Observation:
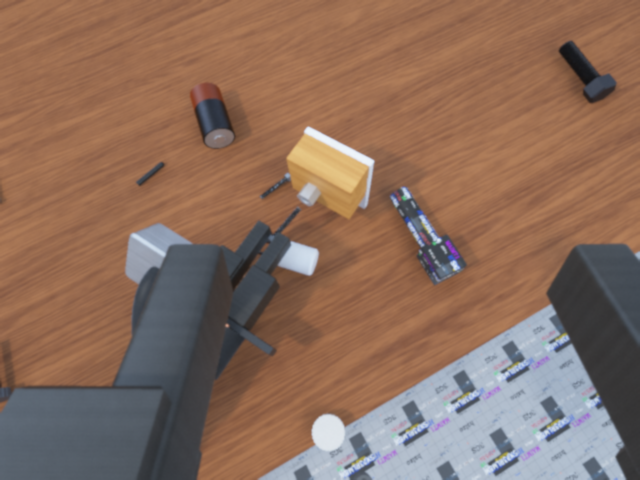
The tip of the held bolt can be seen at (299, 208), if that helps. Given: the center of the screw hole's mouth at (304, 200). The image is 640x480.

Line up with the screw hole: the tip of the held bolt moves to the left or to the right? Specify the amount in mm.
left, 0.1 mm

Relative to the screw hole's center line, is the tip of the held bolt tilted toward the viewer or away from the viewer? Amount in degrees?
toward, 25°

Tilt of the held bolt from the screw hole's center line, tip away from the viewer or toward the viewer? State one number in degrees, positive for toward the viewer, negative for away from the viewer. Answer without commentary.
25

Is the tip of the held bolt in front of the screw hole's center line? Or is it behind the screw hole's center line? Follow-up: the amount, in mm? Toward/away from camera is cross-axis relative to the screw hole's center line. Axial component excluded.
Unclear from this view: somewhere between 7.0 mm in front and 4.0 mm behind. A closer look or another angle would help.

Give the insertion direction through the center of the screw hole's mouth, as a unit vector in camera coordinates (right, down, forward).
[0.54, -0.80, 0.27]

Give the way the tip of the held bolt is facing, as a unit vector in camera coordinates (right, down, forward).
[0.67, -0.73, -0.15]

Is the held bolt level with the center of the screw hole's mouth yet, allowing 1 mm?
no

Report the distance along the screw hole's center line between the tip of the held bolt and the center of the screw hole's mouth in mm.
8.2 mm

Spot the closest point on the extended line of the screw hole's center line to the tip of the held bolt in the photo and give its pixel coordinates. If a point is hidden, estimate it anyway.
(299, 208)

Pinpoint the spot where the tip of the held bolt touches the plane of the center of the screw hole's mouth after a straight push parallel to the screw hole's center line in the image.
(304, 200)

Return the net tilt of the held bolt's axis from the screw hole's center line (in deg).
26°
